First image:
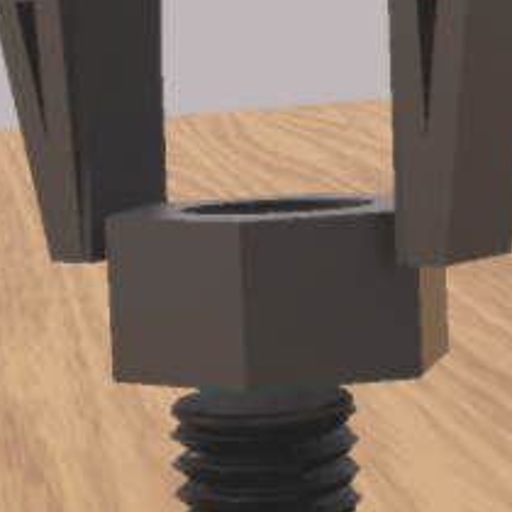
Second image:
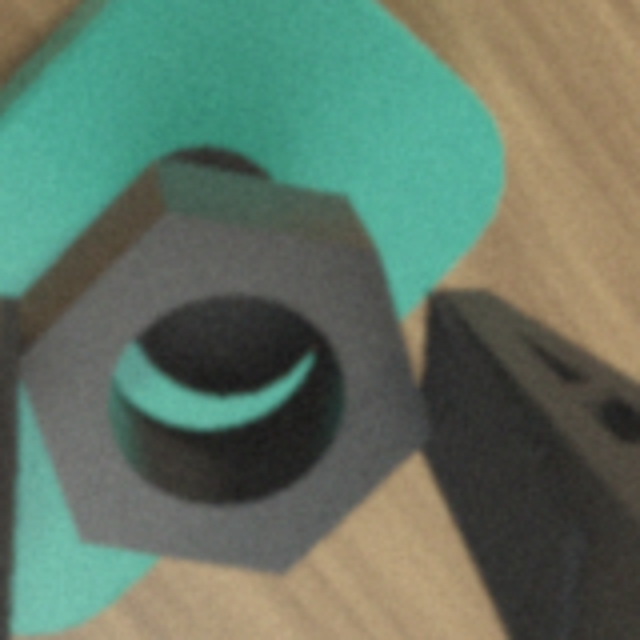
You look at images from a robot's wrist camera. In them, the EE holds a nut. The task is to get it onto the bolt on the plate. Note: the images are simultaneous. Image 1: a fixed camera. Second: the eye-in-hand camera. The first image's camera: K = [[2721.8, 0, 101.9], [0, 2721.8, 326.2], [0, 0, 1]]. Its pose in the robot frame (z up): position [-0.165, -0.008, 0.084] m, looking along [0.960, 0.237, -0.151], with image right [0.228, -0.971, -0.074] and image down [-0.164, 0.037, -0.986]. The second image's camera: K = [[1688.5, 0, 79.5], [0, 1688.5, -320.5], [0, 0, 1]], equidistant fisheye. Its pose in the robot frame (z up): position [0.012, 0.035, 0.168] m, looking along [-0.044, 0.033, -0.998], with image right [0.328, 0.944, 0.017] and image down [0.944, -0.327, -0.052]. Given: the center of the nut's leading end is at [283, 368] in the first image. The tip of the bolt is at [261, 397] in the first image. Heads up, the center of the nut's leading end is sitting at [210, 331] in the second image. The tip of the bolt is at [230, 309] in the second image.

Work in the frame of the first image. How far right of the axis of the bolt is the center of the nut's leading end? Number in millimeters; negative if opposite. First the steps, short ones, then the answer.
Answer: Leading end at [283, 368], bolt at [261, 397]
Gap along the axis ≈ 2.3 mm
Pushed straight on, it lands at [285, 395]
Its miss has a component of 24.0 px right
Scale that way ≈ 11.97 px/mm
Offset = 24.0 / 11.97 = 2.0 mm
Answer: 2.0
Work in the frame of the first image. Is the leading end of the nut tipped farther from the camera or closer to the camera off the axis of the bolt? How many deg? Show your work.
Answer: Leading end at [283, 368]
10 mm back along its center line: [278, 249]
If it were straight, that would be at [275, 250]
The difference has a component of 0.6 px farther from the camera
At about 1.53 px/mm, that's 0.6 / 1.53 = 0.4 mm
Its back end leans asin(0.4 / 10) = 2° that way, so its leading end points closer to the camera
Answer: closer, 2 degrees
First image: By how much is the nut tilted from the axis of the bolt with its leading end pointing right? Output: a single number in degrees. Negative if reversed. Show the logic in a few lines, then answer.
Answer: Leading end at [283, 368]
10 mm back along its center line: [278, 249]
If it were straight, that would be at [275, 250]
The difference has a component of 2.8 px right
At about 12.06 px/mm, that's 2.8 / 12.06 = 0.2 mm
Its back end leans asin(0.2 / 10) = 1° that way, so its leading end points left
Answer: -1
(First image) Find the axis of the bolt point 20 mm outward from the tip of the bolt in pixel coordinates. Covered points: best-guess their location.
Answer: [245, 159]
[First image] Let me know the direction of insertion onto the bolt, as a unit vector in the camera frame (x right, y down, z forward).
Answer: [0.07, 0.99, 0.15]
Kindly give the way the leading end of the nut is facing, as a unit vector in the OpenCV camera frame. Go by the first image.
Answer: [0.05, 0.99, 0.11]
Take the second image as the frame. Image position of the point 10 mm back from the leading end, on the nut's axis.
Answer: [223, 383]
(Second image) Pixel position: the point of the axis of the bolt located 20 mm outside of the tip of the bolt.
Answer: [261, 402]
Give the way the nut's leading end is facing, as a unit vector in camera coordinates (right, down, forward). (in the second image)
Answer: [-0.02, 0.01, 1.00]
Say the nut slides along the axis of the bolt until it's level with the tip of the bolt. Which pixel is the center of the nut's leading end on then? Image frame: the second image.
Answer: [207, 322]
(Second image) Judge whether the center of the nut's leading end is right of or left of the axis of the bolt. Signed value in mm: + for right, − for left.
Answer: -1.9
